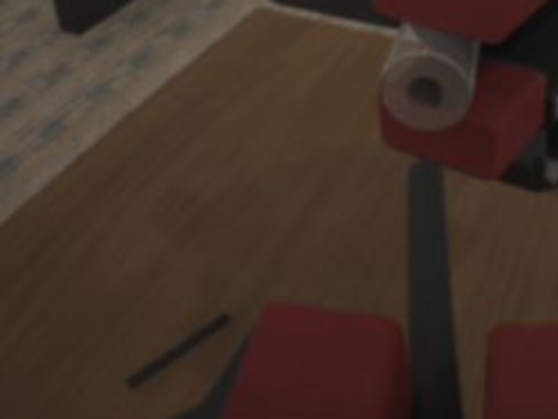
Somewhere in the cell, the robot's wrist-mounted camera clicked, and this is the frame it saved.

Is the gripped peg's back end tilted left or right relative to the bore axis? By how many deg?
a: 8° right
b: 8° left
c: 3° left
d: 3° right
a
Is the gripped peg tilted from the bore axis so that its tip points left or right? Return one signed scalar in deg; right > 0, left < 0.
-8
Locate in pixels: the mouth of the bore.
[425, 93]
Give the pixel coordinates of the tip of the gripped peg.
[425, 173]
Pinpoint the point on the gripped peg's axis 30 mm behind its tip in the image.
[434, 378]
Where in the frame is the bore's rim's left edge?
[406, 88]
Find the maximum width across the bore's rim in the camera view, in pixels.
38 px
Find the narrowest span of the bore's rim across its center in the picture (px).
31 px
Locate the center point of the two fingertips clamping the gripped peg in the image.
[451, 397]
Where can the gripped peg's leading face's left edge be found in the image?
[407, 171]
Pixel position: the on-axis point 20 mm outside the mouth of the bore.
[403, 180]
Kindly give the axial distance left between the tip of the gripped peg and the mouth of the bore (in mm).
18 mm
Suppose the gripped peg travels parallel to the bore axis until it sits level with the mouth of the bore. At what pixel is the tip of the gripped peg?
[441, 96]
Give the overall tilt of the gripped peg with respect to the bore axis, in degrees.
8°
